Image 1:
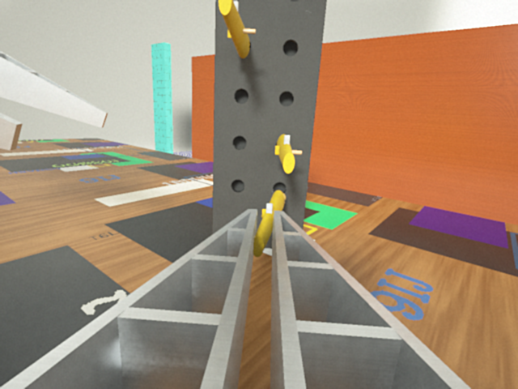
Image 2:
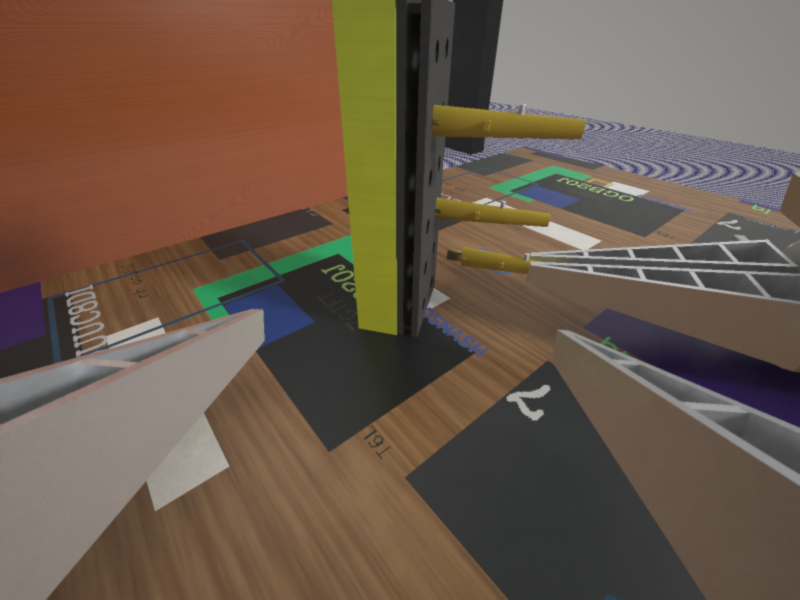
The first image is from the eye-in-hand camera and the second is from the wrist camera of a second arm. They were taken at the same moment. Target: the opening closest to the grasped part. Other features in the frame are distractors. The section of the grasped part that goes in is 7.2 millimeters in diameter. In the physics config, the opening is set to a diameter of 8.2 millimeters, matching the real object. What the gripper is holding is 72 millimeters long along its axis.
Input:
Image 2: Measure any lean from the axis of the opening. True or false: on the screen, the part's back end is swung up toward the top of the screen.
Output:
False
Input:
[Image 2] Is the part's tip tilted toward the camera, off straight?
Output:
No.
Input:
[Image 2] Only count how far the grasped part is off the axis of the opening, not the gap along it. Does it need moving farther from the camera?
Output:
No.
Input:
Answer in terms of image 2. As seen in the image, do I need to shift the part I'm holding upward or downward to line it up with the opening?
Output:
upward
